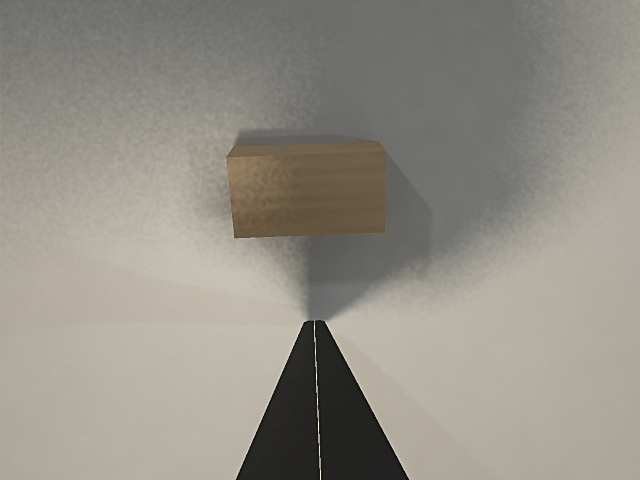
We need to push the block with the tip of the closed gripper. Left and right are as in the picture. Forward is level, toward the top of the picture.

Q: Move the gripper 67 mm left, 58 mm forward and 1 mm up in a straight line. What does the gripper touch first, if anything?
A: Nothing
